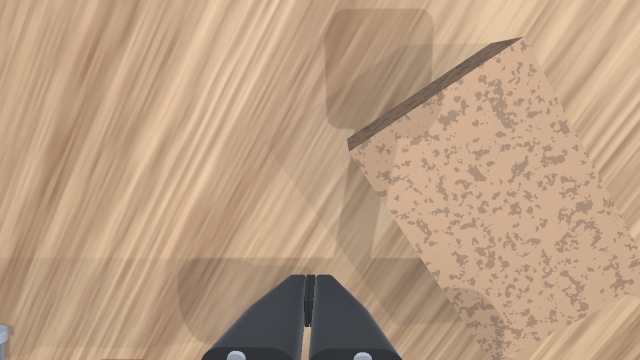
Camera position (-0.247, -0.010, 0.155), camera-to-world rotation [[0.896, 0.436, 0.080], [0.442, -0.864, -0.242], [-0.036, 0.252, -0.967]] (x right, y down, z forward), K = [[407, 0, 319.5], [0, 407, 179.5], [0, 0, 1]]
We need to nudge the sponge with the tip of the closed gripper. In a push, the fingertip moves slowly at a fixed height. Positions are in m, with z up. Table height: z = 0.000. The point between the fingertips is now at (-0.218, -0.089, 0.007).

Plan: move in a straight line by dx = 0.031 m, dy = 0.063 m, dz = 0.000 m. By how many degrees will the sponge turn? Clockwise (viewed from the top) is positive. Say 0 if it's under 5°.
12

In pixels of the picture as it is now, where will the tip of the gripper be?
(461, 185)

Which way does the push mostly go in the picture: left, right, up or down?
right

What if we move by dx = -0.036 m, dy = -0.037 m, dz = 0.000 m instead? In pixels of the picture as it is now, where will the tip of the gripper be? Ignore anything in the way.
(196, 321)

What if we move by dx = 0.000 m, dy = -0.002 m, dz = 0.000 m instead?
(309, 289)

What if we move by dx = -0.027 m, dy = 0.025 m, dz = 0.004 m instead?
(276, 208)

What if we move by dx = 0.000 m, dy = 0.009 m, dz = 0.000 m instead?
(320, 269)

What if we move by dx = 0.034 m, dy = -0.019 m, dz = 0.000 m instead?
(363, 355)
